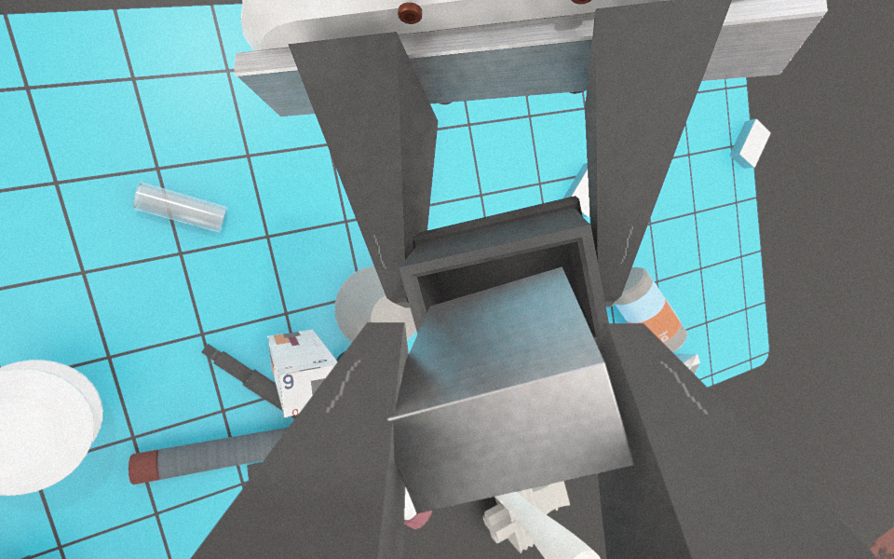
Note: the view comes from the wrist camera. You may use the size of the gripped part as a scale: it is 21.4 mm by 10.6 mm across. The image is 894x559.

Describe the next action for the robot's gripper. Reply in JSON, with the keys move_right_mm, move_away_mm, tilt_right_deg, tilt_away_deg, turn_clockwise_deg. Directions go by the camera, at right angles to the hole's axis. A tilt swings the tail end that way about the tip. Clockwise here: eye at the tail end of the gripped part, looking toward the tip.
{"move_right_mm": 0.3, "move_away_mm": 1.5, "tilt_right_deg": 0, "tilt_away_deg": 0, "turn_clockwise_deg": 5}

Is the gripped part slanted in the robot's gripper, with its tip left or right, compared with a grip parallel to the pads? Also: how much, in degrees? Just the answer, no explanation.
right, 6 deg

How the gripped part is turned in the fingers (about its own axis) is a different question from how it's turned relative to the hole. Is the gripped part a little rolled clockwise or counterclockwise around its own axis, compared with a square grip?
counterclockwise
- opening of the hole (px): (506, 308)
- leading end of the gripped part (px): (504, 317)
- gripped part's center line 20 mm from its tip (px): (504, 372)
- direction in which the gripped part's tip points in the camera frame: [0.11, -0.26, 0.96]
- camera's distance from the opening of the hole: 9.2 cm
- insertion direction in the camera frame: [0.11, -0.26, 0.96]
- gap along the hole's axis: 9.5 mm
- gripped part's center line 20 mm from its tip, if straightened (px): (504, 372)
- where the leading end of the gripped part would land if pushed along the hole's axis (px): (504, 300)
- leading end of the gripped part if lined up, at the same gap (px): (506, 326)
